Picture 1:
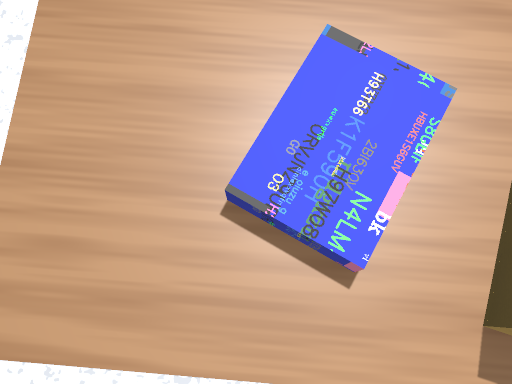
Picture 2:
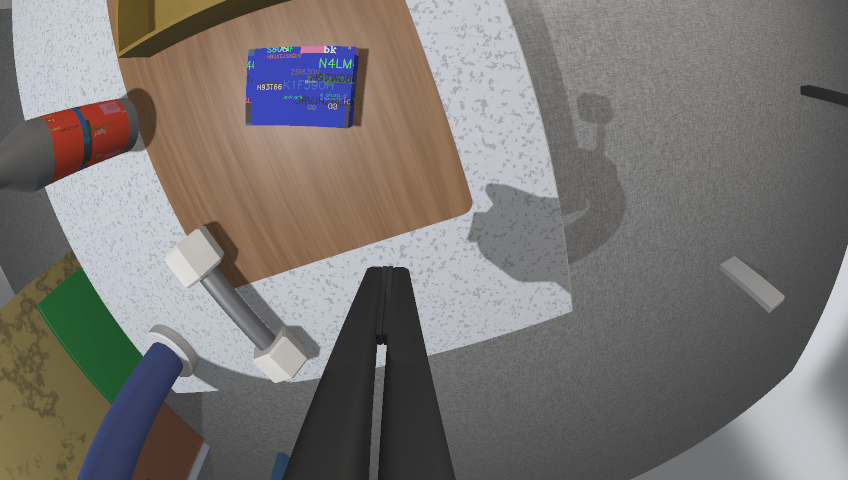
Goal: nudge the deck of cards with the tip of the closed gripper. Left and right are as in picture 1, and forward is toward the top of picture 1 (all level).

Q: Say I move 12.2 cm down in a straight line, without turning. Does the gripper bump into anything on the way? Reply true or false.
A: false
